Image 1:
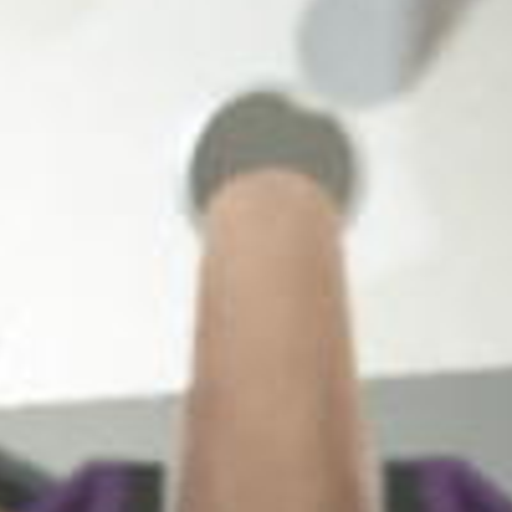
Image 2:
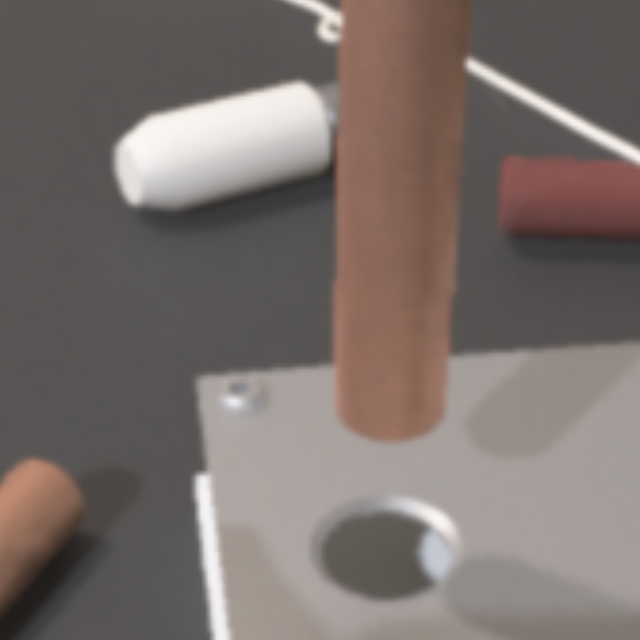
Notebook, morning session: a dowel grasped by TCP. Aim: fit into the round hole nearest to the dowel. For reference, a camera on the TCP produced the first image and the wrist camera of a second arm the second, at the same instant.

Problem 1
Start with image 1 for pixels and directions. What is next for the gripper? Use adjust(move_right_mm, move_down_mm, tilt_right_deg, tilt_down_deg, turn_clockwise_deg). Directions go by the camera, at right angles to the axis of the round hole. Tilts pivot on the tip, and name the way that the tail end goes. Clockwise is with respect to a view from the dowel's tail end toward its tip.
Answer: adjust(0.0, 0.0, 0, 0, 0)
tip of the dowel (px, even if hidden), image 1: (271, 236)
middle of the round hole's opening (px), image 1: (271, 174)
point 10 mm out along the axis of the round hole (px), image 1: (271, 203)
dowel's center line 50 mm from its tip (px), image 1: (273, 443)
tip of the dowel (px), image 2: (390, 415)
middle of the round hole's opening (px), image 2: (385, 547)
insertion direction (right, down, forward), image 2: [-0.06, 0.73, 0.68]
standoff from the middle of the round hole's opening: 20.6 mm
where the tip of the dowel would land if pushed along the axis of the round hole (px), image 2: (385, 547)
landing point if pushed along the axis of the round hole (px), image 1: (271, 174)
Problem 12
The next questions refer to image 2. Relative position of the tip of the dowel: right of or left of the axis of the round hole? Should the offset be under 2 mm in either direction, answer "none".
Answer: none
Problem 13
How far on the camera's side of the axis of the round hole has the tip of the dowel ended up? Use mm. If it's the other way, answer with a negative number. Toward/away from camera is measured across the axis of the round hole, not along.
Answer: 0.0
